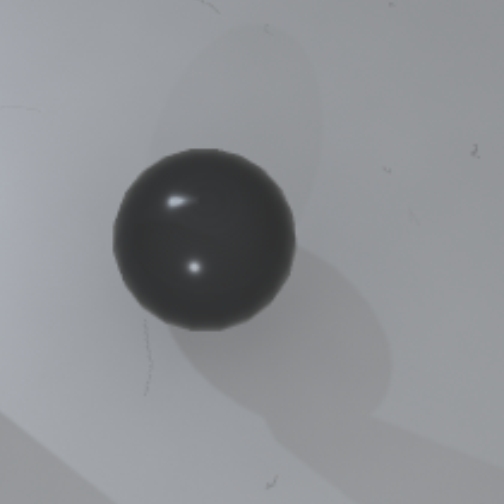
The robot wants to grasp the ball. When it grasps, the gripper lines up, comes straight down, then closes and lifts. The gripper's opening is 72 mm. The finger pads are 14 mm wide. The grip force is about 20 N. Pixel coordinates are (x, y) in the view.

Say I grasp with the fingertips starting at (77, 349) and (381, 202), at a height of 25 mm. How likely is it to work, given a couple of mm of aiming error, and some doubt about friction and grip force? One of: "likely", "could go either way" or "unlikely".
could go either way
